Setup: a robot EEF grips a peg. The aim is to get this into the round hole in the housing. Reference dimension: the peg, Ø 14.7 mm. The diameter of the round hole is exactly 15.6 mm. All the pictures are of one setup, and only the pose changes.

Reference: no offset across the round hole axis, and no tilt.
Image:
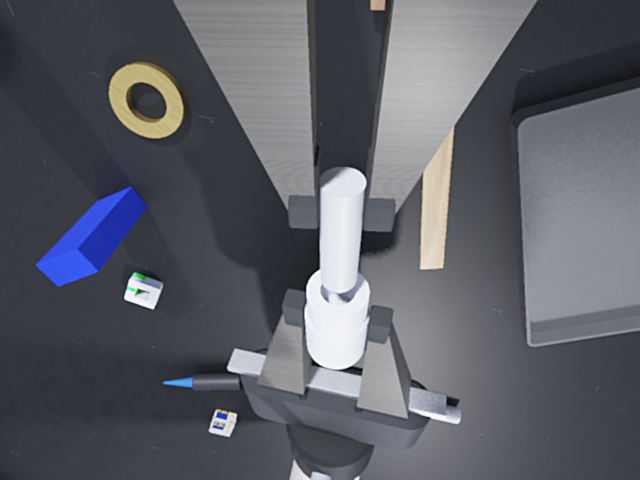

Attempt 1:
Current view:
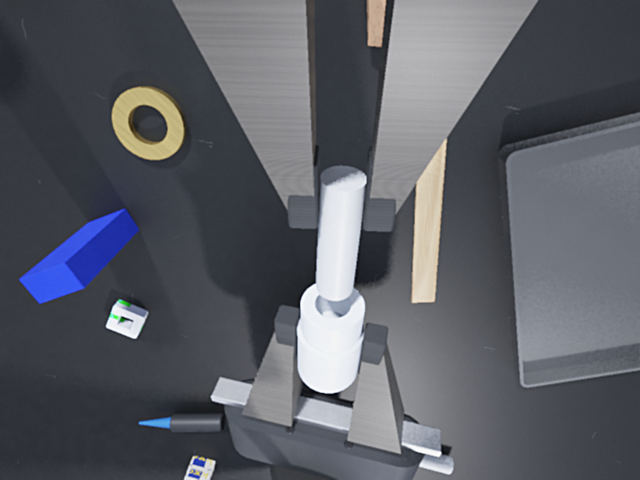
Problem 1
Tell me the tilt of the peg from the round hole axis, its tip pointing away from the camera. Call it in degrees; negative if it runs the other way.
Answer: -0.2
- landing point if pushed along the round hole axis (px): [333, 303]

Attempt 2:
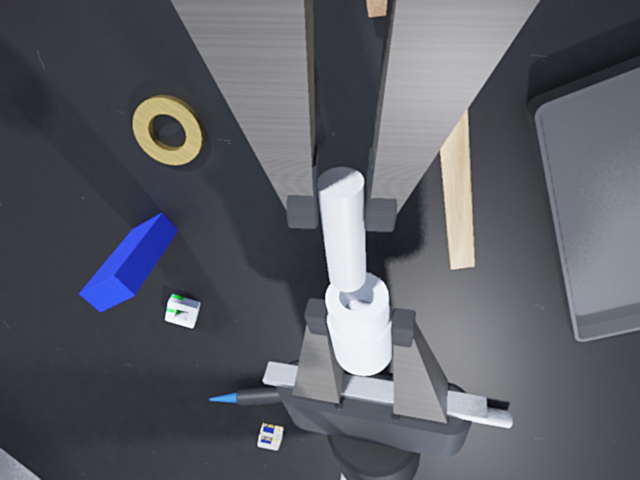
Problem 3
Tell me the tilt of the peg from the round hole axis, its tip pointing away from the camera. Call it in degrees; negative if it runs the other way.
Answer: 2.0
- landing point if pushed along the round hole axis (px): [350, 293]

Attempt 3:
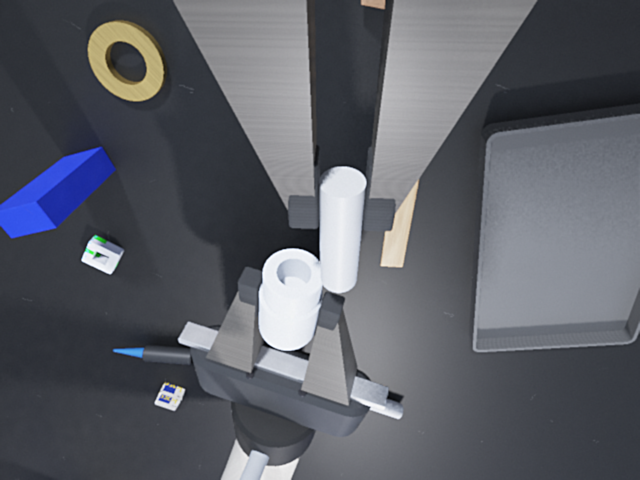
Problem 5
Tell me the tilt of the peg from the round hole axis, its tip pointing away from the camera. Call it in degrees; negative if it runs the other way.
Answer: -0.2
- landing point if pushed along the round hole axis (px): [334, 291]

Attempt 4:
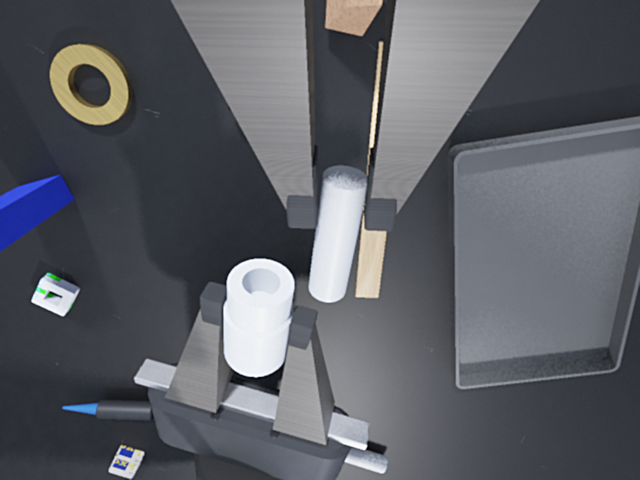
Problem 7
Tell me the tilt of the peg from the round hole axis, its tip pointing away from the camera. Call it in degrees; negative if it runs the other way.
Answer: -1.1
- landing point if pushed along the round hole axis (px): [326, 293]

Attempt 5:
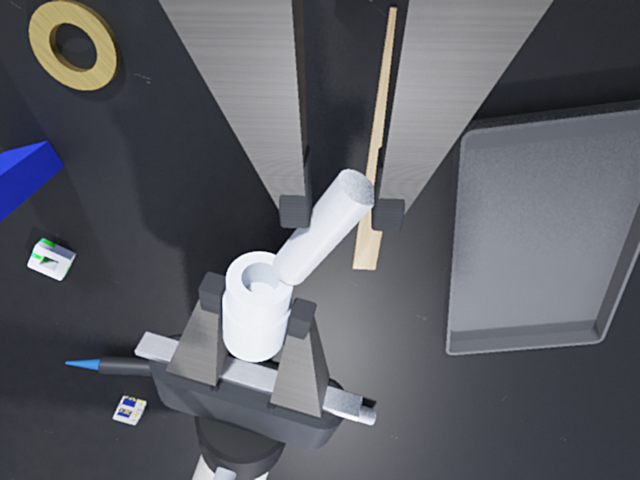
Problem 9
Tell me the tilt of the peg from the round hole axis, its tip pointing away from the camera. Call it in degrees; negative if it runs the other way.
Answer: 0.1
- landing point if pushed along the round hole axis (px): [288, 273]

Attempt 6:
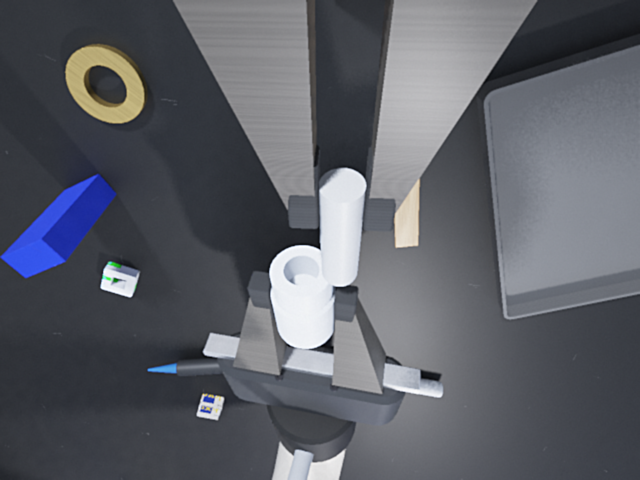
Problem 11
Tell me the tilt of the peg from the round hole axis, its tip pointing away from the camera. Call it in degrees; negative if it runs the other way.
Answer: 2.9
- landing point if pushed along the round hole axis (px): [339, 275]
